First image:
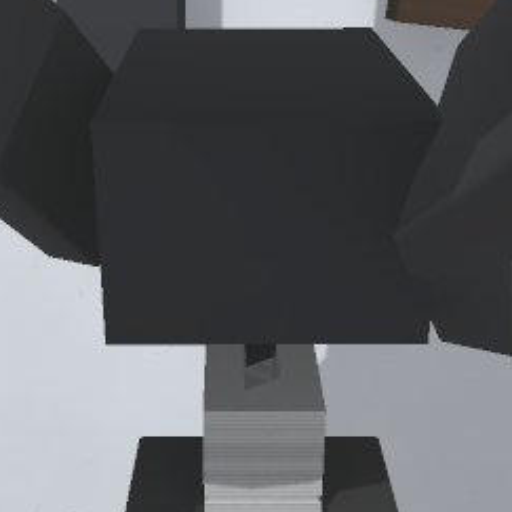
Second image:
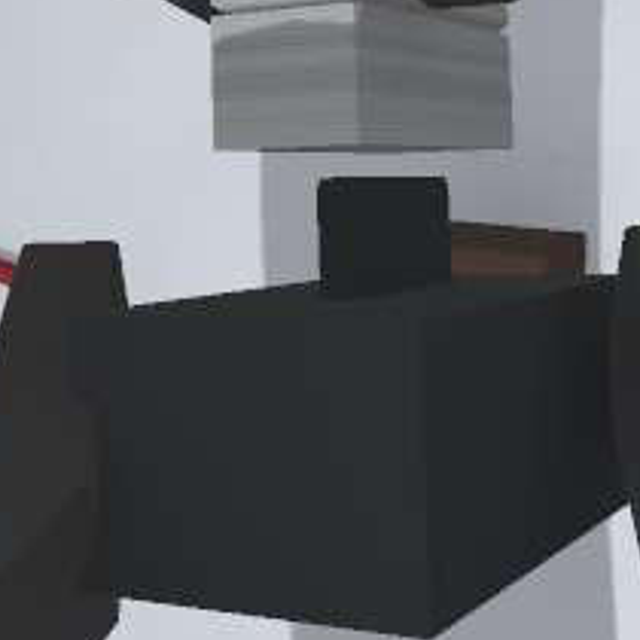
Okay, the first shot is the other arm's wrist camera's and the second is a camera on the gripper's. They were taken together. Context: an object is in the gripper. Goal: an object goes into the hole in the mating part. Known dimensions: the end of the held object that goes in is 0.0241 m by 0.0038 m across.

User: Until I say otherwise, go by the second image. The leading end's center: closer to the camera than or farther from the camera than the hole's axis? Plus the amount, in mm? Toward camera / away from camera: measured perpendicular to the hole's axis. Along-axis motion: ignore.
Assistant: 0 mm
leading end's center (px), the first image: (258, 326)
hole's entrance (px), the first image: (259, 344)
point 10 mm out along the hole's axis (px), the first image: (261, 274)
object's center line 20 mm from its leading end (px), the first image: (259, 179)
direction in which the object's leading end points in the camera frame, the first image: [0.00, 0.89, 0.45]
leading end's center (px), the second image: (379, 177)
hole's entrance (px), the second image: (376, 149)
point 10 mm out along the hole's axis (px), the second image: (380, 253)
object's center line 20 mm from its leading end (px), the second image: (386, 388)
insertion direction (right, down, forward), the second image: [-0.03, -1.00, 0.08]
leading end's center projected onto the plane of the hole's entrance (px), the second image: (378, 149)
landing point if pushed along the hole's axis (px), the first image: (257, 345)
